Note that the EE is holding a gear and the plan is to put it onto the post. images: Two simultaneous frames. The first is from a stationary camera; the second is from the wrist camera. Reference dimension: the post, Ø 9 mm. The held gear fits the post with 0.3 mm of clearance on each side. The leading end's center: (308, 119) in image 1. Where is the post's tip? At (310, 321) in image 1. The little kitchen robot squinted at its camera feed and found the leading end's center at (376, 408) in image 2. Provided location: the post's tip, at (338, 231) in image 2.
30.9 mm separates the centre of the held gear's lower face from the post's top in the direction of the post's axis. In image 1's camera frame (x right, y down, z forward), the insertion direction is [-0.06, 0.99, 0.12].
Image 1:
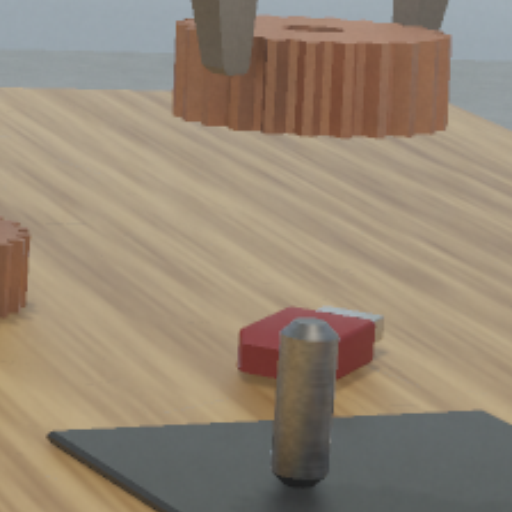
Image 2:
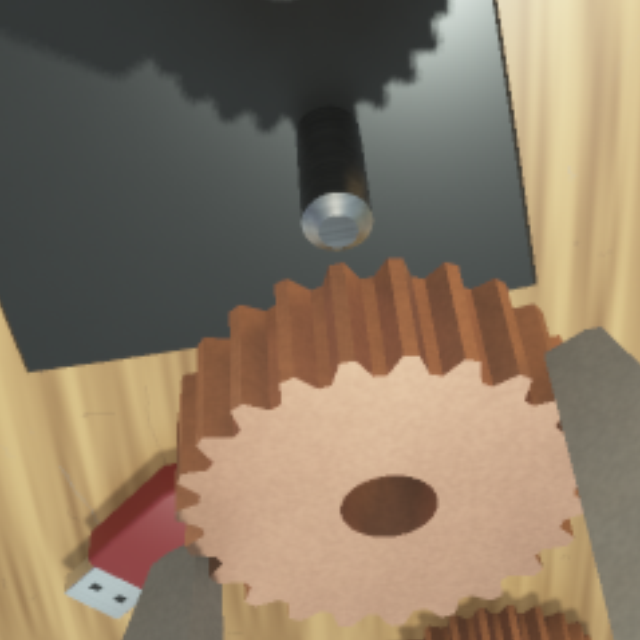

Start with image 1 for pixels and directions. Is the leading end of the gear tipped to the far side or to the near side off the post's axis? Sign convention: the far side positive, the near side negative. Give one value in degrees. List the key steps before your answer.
If it were straight, the gear would be seen about 81° from end-on
It's seen about 83° from end-on
Its tail end leans 83 - 81 = 2° to the far side, so its leading end points to the near side
Final answer: -2

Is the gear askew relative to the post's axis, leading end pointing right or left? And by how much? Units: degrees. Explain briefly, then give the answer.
Leading end at (308, 119)
10 mm back along its center line: (312, 54)
If it were straight, that would be at (313, 55)
The difference has a component of 1.8 px left
At about 6.59 px/mm, that's 1.8 / 6.59 = 0.3 mm
Its tail end leans asin(0.3 / 10) = 2° that way, so its leading end points right
Final answer: right, 2°
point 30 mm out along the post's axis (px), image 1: (325, 128)
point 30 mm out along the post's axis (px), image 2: (355, 392)
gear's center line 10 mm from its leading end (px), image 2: (385, 478)
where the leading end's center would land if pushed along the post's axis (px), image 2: (355, 241)
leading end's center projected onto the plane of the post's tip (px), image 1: (293, 318)

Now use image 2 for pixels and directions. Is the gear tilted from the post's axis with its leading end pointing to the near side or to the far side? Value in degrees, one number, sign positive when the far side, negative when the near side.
-3

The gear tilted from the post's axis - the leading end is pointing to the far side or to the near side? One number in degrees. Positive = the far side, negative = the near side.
-3
